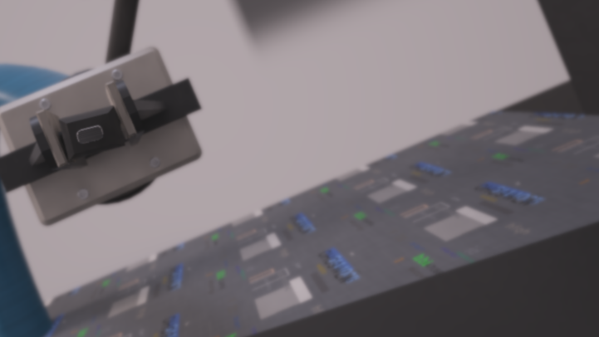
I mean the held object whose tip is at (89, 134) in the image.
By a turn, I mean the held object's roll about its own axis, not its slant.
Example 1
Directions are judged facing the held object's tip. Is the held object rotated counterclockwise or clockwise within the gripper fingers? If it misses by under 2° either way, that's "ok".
clockwise
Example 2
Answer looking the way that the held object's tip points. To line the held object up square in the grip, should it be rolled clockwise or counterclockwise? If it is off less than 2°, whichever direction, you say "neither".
clockwise
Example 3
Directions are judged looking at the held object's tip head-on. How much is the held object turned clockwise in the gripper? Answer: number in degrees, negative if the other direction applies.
8.7
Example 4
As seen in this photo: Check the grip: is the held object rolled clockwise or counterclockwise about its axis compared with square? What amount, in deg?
8.7° clockwise
